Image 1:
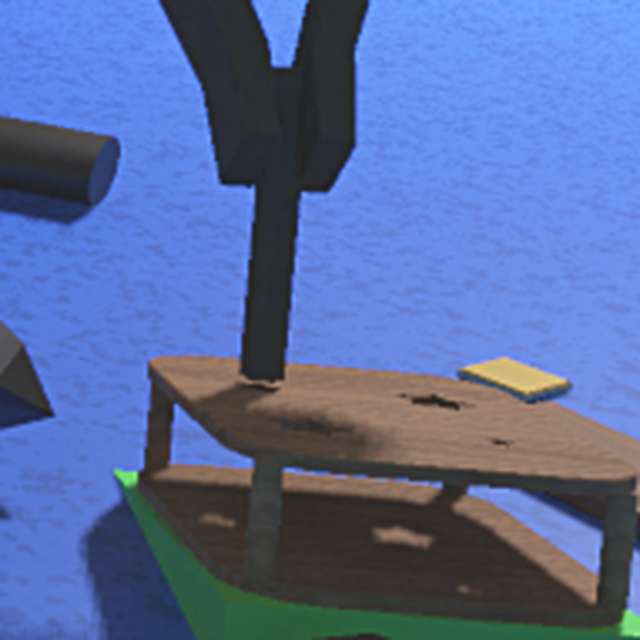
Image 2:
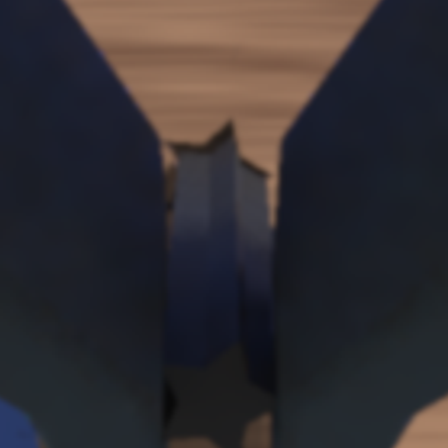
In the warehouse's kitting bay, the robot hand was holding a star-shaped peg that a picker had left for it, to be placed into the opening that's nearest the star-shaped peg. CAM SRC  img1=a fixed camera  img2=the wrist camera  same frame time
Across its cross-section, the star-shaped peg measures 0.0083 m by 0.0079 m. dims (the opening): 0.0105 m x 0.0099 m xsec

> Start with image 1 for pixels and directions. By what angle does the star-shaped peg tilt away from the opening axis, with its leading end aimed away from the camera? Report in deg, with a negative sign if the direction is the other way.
0
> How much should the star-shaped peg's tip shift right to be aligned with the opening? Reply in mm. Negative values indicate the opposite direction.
-0.5
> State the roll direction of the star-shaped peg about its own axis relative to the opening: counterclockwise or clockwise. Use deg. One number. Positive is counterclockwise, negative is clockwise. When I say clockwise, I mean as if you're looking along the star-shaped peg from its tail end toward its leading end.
-1
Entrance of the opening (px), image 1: x=257, y=387
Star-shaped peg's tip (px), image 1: x=260, y=378
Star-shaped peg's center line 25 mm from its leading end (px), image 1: x=273, y=244
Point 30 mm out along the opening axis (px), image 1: x=272, y=226
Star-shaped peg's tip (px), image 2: x=218, y=181
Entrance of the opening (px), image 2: x=213, y=175
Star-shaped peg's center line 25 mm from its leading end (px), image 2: x=218, y=258
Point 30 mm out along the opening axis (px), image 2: x=212, y=269
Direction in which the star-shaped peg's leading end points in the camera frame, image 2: [-0.01, -0.42, 0.91]
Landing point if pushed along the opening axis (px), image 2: x=218, y=176
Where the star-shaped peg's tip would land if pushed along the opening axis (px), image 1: x=260, y=387
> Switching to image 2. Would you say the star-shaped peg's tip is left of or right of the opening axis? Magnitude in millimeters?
0.5 mm right
